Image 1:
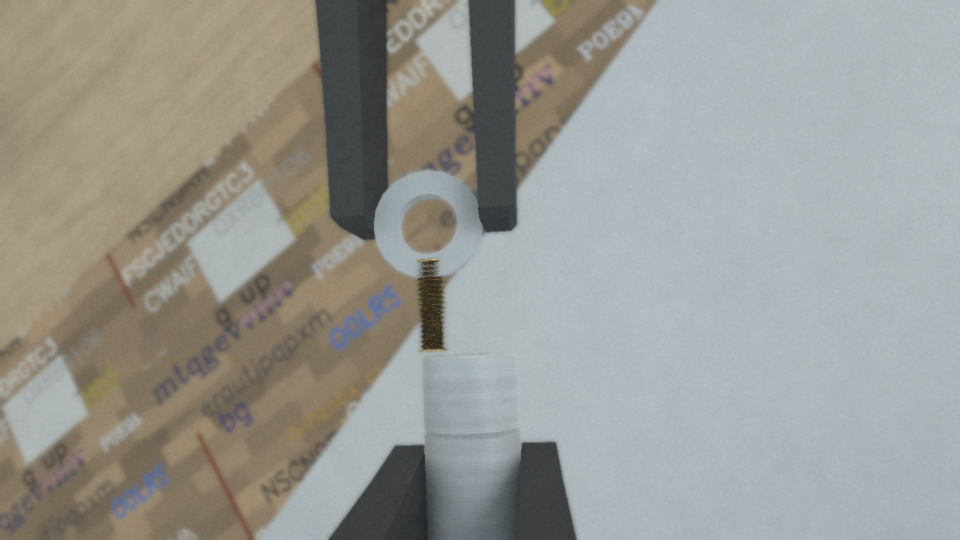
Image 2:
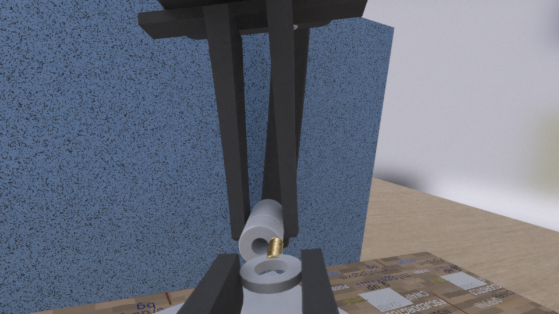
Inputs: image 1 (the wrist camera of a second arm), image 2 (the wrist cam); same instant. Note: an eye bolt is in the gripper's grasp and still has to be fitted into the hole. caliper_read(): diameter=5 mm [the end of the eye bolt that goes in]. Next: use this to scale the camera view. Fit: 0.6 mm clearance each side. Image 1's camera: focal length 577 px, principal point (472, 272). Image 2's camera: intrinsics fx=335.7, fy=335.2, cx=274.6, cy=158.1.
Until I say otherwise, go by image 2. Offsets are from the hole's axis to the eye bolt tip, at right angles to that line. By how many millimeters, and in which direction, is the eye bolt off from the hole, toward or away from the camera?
2.6 mm toward the camera

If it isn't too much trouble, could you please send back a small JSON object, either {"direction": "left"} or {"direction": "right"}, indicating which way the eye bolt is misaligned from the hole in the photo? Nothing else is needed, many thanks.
{"direction": "right"}

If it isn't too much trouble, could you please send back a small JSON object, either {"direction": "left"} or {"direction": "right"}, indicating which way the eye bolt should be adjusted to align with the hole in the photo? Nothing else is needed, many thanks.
{"direction": "left"}
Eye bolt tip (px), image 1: (433, 351)
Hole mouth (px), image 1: (469, 354)
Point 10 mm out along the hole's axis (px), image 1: (466, 291)
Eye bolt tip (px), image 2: (276, 243)
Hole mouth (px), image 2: (260, 246)
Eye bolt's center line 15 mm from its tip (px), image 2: (273, 263)
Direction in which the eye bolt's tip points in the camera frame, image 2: [0.07, -0.15, 0.99]
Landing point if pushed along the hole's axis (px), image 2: (276, 242)
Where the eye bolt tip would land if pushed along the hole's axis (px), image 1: (433, 356)

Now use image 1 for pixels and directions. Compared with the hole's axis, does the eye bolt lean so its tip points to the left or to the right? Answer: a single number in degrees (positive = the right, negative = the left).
0
